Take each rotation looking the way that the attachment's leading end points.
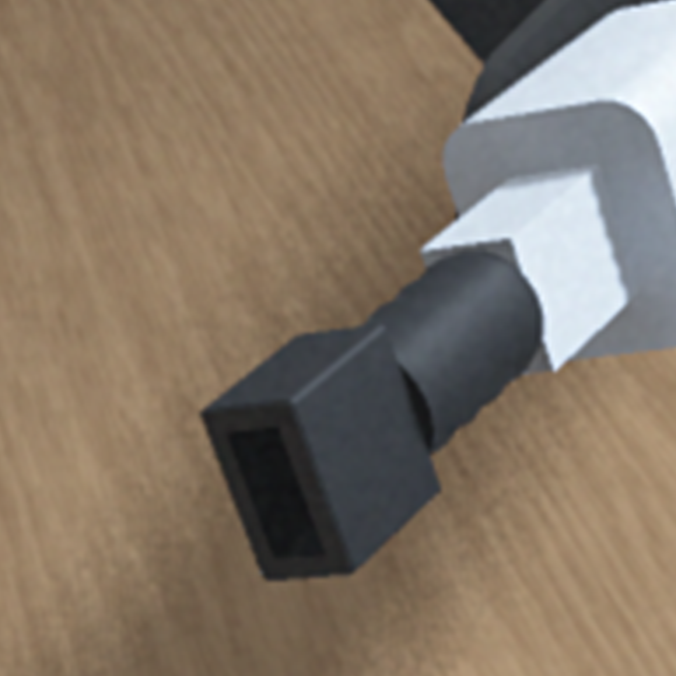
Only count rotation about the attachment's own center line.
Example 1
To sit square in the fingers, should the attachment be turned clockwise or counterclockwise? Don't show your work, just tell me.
counterclockwise
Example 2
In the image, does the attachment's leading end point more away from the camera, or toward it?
toward
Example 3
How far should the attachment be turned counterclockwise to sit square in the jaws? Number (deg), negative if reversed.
20
